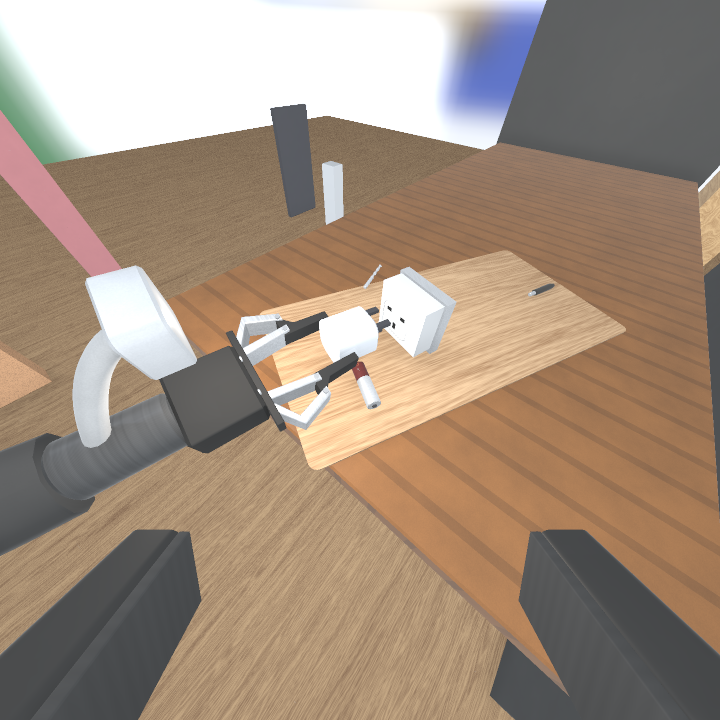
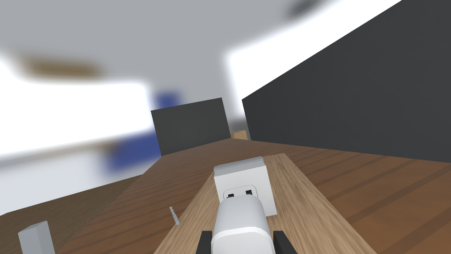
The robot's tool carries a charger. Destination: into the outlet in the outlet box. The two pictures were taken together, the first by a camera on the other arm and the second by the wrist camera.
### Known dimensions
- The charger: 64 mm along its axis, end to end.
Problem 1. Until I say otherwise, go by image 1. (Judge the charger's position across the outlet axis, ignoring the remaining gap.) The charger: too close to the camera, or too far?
Too close
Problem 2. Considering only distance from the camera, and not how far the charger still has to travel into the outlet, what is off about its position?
It is too close to the camera
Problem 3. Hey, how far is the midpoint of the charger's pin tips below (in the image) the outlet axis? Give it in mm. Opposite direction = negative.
-3.9
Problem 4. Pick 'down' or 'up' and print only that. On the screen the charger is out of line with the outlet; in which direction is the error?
up
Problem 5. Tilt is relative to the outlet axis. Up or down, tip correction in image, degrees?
Up 2.4°
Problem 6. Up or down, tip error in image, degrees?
Down 2.4°
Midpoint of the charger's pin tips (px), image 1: [382, 322]
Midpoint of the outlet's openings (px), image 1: [394, 320]
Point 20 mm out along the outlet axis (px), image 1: [380, 327]
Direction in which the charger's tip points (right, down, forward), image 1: [0.86, -0.38, 0.33]
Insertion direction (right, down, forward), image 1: [0.83, -0.42, 0.37]
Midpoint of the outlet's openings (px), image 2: [241, 201]
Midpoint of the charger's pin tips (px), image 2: [241, 204]
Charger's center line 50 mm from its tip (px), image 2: [243, 243]
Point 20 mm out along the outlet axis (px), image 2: [243, 211]
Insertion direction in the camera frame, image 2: [0.05, -0.02, 1.00]
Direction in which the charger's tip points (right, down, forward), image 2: [0.10, -0.04, 0.99]
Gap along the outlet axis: 17.5 mm
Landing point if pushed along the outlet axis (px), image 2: [240, 196]
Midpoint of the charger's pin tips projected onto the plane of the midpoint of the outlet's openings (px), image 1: [395, 316]
